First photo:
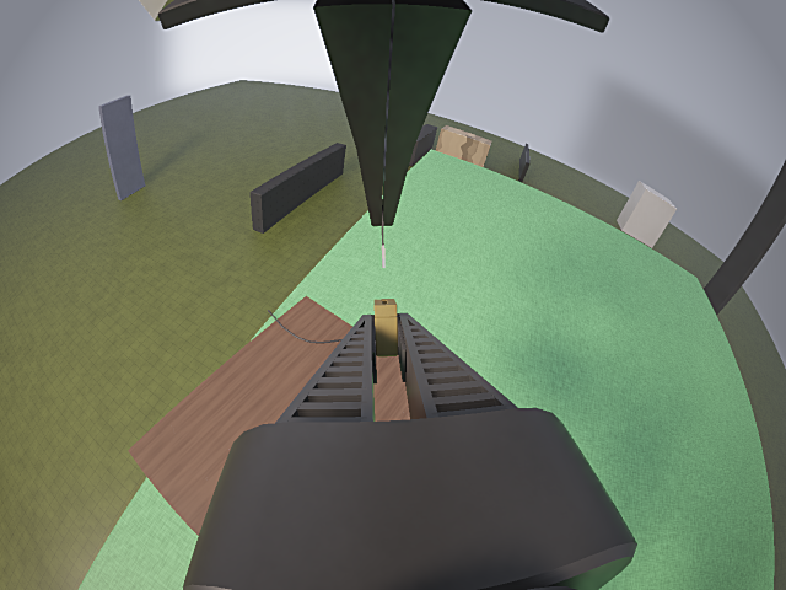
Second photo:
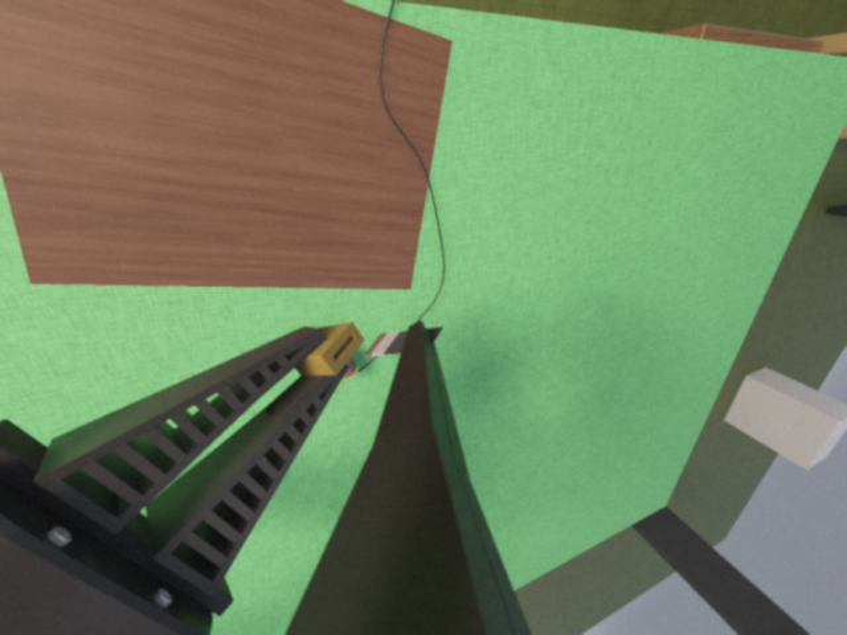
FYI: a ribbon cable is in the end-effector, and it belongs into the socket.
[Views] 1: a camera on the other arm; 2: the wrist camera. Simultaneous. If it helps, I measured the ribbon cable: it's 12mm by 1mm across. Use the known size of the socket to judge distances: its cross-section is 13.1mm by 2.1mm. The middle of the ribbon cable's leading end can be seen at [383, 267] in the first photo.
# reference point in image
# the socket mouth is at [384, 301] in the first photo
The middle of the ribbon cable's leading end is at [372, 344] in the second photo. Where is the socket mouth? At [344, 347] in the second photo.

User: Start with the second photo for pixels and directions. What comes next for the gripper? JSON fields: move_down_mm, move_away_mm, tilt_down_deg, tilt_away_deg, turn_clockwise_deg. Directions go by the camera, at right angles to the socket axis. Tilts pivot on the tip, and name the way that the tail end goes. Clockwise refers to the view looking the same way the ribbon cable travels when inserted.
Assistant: {"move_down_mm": 0.0, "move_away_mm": 0.0, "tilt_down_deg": 0, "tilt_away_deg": 0, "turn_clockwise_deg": 0}
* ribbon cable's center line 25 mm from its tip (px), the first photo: [382, 214]
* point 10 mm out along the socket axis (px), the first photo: [384, 280]
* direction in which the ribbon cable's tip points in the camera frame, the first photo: [0.03, 0.99, 0.12]
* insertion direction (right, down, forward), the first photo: [0.03, 0.99, 0.12]
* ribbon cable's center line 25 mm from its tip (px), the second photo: [425, 339]
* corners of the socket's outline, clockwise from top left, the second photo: [352, 334], [354, 338], [336, 360], [333, 356]
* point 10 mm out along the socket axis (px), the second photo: [361, 345]
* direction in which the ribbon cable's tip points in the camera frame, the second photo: [-0.78, 0.11, 0.61]
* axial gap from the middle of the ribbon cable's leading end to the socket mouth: 16.3 mm
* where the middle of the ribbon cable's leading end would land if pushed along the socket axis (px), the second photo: [344, 347]
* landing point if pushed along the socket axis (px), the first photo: [384, 301]
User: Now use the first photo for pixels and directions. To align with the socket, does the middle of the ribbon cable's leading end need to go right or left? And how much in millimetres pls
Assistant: 0.0 mm
